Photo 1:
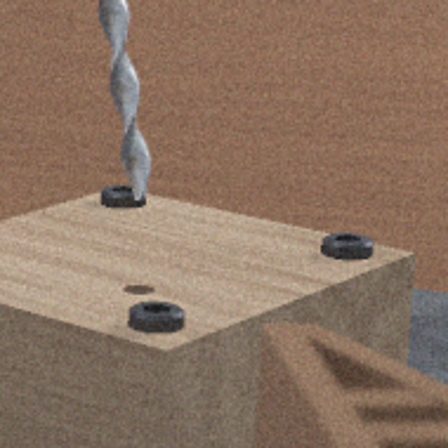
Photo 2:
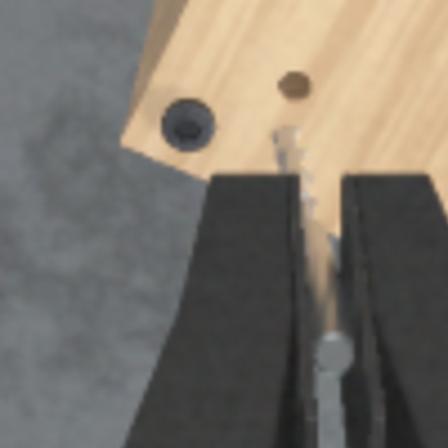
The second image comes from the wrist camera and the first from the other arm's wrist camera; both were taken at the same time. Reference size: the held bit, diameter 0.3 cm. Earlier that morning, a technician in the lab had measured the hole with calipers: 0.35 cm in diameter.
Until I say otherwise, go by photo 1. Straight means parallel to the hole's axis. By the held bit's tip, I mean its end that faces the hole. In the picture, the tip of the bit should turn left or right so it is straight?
left
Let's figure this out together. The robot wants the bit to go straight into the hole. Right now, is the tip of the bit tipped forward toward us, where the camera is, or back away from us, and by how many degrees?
Forward toward us, 8 degrees.
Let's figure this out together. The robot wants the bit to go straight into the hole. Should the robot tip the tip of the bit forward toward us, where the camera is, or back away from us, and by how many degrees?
Back away from us, 8 degrees.
